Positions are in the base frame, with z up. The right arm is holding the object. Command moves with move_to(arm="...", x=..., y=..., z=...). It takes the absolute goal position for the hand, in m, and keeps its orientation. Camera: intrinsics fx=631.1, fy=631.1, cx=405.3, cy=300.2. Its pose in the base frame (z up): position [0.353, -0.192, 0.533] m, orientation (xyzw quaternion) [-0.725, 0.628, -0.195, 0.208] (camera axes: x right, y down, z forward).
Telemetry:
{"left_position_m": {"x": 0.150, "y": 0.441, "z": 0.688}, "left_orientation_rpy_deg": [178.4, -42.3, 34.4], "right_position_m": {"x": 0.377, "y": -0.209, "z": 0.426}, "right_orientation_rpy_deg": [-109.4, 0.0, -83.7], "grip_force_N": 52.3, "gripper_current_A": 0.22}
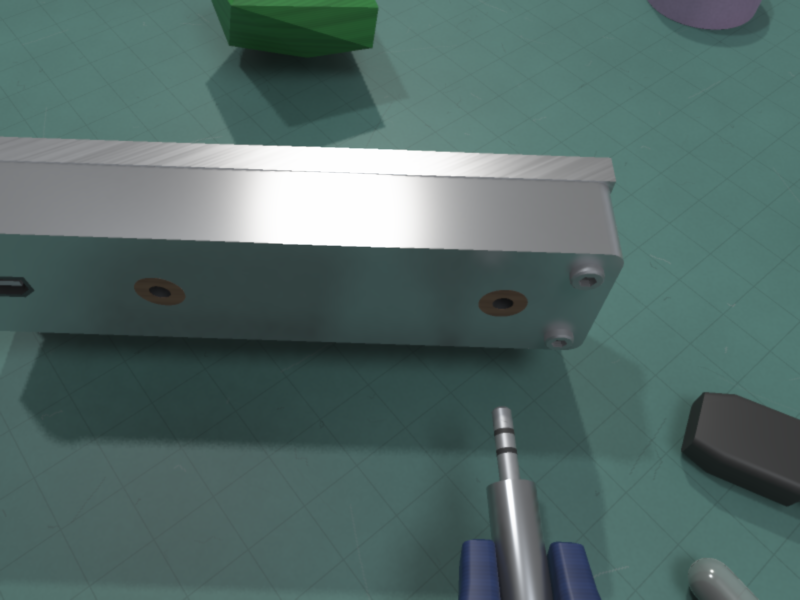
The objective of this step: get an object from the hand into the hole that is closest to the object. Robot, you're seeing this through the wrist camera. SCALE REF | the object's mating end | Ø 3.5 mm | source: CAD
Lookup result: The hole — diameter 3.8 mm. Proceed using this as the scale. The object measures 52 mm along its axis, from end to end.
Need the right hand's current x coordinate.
0.377
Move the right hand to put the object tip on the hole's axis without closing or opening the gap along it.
move_to(arm="right", x=0.377, y=-0.209, z=0.435)
